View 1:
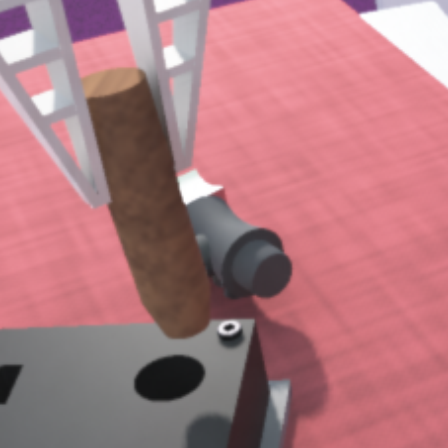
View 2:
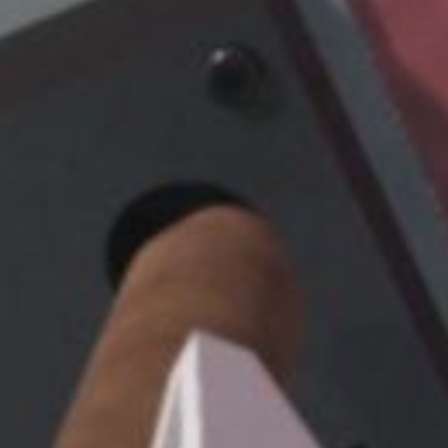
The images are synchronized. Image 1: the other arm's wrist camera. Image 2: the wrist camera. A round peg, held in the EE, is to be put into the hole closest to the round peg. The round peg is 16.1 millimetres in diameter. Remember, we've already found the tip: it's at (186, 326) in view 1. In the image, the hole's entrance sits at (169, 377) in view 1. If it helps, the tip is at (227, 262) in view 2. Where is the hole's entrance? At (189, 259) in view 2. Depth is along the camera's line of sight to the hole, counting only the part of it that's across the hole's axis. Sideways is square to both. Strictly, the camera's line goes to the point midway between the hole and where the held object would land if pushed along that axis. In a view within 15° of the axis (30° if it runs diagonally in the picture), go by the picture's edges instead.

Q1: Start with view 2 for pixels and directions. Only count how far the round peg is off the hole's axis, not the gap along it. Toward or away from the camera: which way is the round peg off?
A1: Toward the camera
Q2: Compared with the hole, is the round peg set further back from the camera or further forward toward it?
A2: Further forward
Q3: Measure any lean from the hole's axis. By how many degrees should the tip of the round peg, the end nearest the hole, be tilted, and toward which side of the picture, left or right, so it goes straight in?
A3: 7.0° to the left
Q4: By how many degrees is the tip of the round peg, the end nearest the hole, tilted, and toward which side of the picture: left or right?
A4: 7.0° to the right
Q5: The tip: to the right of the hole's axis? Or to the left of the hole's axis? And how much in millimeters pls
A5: Right, 3.6 mm
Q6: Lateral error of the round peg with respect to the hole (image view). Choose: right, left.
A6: Right
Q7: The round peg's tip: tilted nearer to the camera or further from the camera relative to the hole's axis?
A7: Further
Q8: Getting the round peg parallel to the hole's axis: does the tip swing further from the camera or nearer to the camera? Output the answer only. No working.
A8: Nearer
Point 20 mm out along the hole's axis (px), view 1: (151, 313)
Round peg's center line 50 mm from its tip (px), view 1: (123, 133)
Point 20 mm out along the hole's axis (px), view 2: (183, 362)
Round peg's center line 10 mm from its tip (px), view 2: (212, 309)
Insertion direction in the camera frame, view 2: [0.00, -0.27, 0.96]
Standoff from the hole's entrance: 12.7 mm
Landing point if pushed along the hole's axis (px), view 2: (227, 203)
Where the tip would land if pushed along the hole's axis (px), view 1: (197, 366)
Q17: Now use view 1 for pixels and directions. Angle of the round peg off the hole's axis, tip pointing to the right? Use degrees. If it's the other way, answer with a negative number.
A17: 2.9
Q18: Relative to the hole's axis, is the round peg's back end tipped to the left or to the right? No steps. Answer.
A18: Left
